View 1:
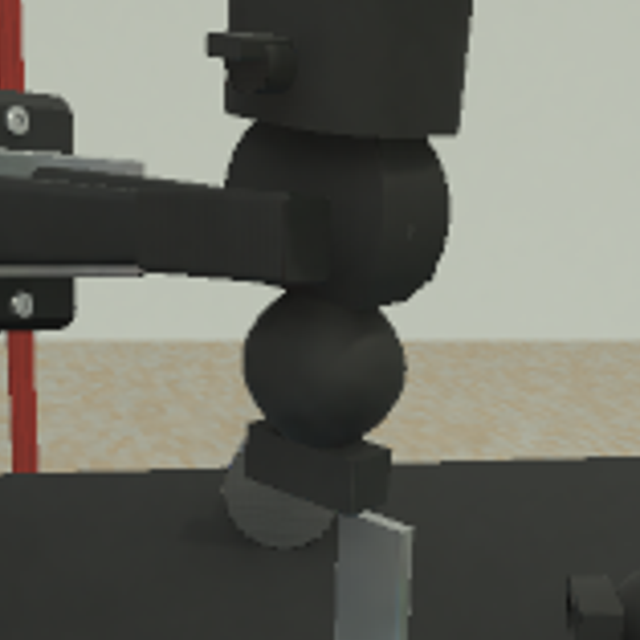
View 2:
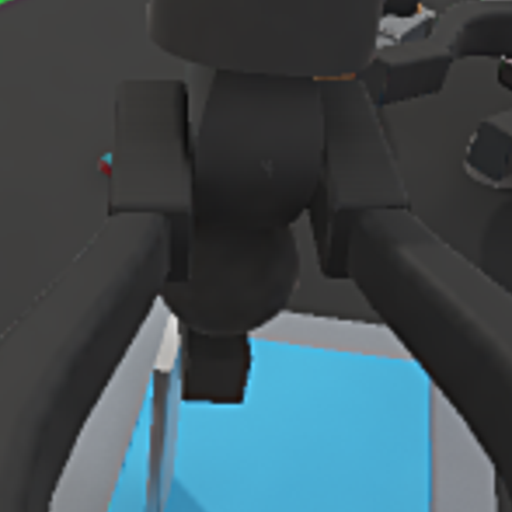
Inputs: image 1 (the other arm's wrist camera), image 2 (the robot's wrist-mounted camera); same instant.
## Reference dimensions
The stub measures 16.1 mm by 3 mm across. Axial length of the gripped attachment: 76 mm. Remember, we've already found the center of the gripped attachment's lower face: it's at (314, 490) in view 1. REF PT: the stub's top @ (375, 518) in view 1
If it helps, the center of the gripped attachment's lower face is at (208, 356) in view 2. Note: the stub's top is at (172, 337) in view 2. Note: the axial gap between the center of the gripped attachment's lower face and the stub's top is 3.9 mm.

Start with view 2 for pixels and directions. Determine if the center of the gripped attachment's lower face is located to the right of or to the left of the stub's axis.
Right

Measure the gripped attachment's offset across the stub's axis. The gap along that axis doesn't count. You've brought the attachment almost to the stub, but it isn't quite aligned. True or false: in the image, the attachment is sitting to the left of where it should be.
False

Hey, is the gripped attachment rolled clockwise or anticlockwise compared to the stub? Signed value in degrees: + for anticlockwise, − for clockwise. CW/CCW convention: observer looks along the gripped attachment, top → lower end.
12.5

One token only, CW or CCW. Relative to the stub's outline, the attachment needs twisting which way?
CW

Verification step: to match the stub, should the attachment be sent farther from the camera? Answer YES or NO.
YES

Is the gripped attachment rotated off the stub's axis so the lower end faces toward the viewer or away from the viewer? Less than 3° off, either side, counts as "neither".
Toward

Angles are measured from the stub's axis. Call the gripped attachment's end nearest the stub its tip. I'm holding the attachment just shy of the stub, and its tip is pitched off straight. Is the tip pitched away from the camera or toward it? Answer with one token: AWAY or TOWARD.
TOWARD

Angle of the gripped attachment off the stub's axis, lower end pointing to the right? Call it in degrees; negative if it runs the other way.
-2.2

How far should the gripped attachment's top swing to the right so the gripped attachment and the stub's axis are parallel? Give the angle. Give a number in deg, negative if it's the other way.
-2.2
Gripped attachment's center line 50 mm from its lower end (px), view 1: (338, 164)
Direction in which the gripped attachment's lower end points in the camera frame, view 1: [-0.09, 0.91, 0.41]
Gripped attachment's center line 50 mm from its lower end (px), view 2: (252, 70)
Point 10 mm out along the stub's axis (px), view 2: (175, 294)
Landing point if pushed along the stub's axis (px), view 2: (206, 372)
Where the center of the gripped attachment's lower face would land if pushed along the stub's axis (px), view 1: (313, 514)

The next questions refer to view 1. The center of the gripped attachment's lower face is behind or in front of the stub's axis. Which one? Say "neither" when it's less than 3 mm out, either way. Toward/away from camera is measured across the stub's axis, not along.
neither

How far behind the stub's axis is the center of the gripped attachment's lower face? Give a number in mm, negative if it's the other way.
0.8
